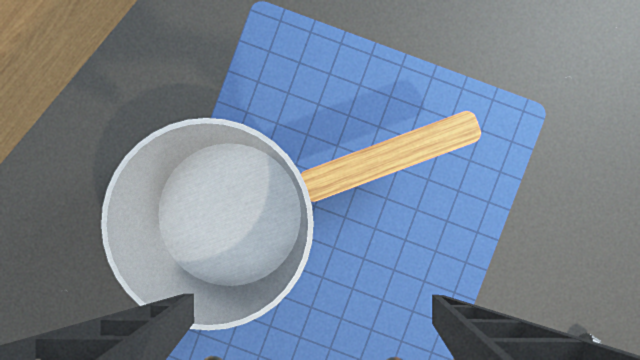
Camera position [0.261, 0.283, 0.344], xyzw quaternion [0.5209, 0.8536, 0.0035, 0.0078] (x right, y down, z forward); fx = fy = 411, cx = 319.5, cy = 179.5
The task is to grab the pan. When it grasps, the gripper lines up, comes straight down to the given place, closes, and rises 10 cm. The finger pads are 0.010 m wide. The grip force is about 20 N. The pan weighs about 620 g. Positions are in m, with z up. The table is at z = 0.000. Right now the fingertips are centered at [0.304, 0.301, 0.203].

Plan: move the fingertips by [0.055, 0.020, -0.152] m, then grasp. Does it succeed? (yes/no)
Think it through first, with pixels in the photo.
Open fingertips: [251, 319] and [365, 319]
Their height above the table: 0.050 m
Way in: a finger hits the pan at [240, 323].
Answer: no

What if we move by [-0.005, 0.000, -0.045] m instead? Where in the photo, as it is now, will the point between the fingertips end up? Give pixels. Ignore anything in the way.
[321, 265]

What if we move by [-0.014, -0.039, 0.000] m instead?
[229, 219]
